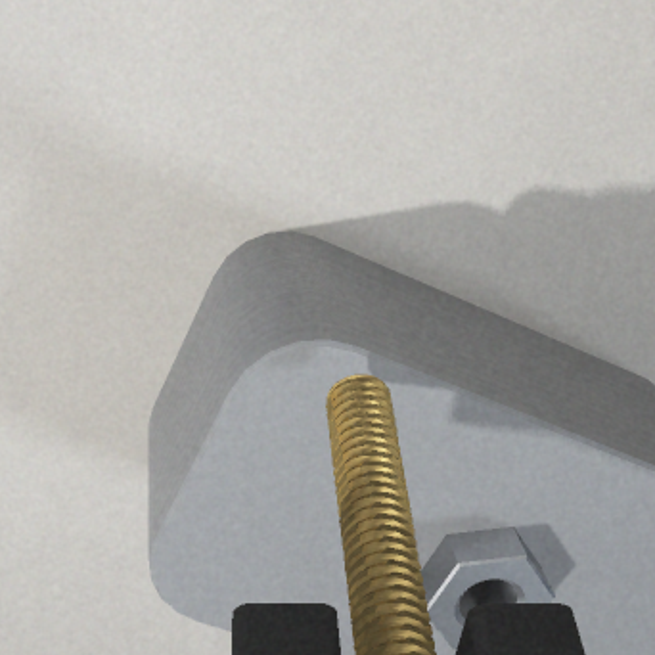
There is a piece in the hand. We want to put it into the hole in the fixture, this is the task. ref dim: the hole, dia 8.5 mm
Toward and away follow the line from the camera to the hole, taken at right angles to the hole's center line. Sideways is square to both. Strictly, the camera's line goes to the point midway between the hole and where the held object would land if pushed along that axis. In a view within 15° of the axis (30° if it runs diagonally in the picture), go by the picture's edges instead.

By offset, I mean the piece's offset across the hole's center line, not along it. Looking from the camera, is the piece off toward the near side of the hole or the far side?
Near side
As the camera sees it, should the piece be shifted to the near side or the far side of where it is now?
the far side
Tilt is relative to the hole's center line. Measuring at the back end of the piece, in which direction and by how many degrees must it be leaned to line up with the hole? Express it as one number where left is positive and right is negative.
-7°
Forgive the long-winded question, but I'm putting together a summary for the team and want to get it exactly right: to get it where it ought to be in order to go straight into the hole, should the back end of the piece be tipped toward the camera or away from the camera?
Toward
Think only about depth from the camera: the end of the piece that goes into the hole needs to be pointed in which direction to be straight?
Away from the camera
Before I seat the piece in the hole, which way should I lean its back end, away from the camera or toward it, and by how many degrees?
Toward the camera, by 9 degrees.
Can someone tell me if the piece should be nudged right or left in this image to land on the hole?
It should be nudged right.
